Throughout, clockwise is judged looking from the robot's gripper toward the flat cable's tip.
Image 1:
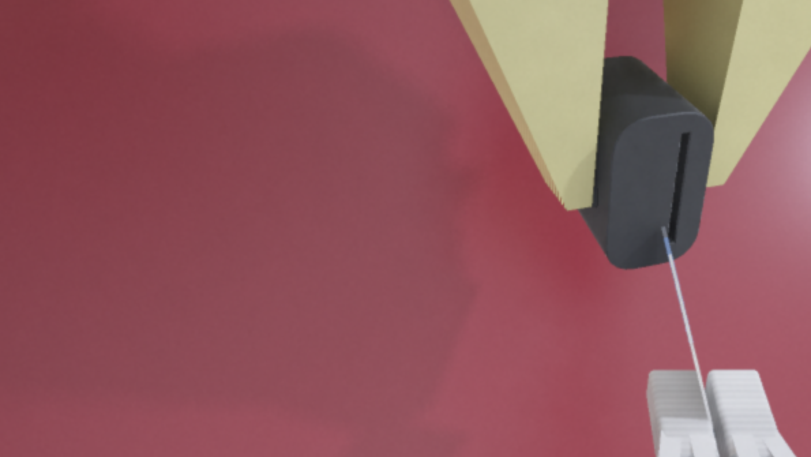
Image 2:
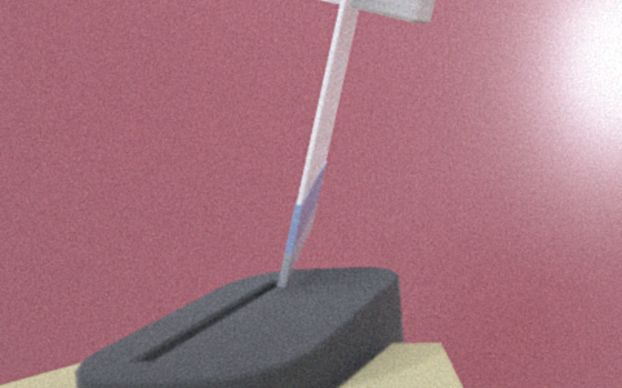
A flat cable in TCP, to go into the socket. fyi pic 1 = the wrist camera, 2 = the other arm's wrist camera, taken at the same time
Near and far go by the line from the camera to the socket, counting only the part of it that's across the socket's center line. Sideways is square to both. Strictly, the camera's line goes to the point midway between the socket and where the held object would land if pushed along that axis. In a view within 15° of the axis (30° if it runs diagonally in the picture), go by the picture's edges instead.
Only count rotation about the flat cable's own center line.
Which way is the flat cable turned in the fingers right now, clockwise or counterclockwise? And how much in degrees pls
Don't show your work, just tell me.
Counterclockwise, 17°
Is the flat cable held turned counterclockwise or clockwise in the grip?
Counterclockwise
